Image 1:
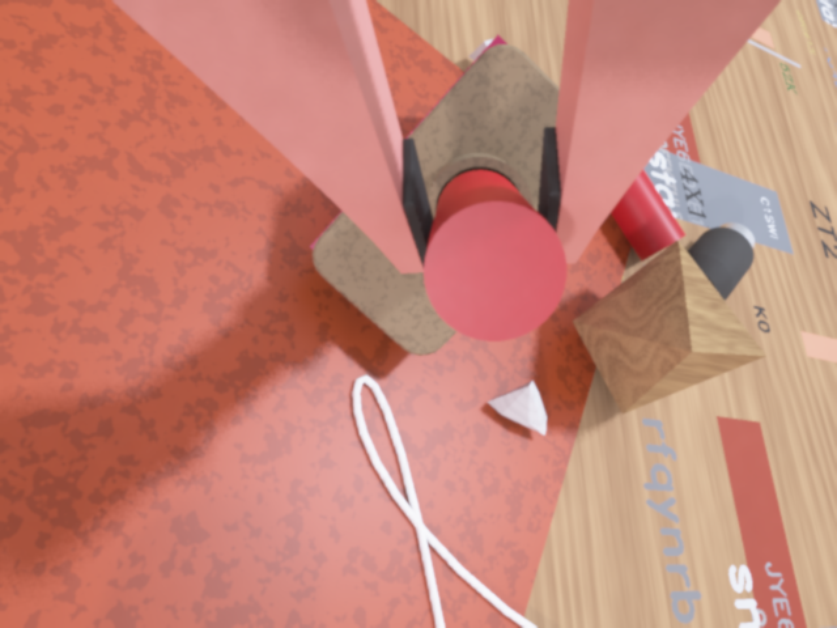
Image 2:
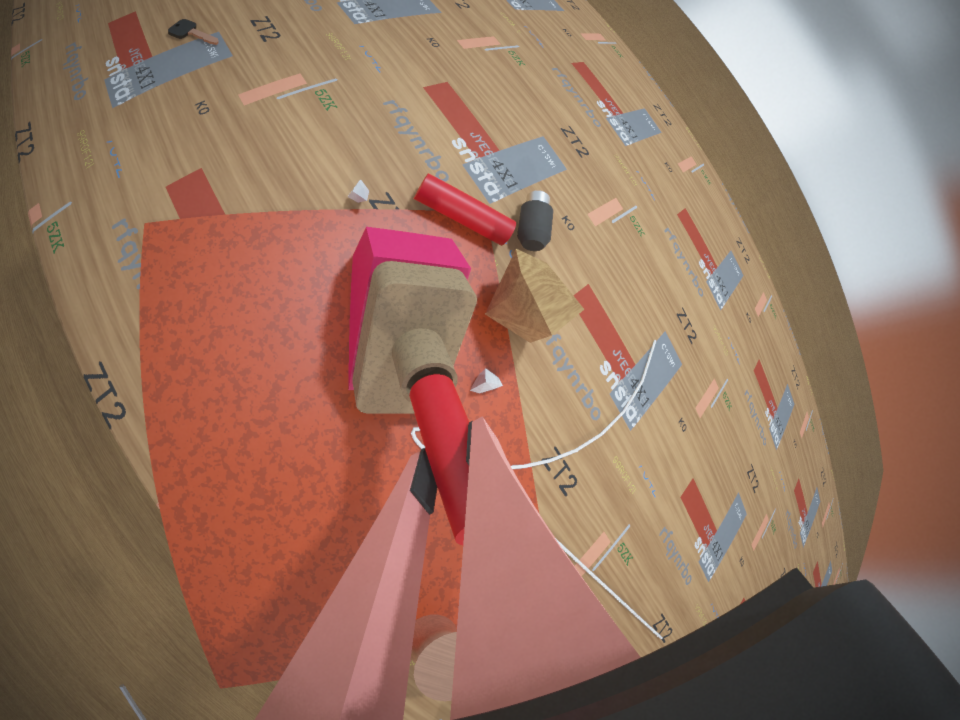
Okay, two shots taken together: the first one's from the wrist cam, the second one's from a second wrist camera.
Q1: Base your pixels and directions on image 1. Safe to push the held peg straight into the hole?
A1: Yes. It's lined up and straight, so push it straight in.
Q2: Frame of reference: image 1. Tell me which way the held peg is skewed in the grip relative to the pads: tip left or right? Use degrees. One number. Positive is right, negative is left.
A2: -3
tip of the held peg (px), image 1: (479, 213)
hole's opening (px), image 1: (479, 211)
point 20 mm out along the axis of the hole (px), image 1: (482, 222)
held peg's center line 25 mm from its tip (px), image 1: (483, 229)
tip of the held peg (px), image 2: (432, 391)
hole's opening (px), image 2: (429, 385)
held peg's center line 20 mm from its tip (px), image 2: (444, 426)
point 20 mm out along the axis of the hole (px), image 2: (441, 418)
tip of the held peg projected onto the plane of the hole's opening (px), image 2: (429, 385)
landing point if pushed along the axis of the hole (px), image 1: (478, 211)
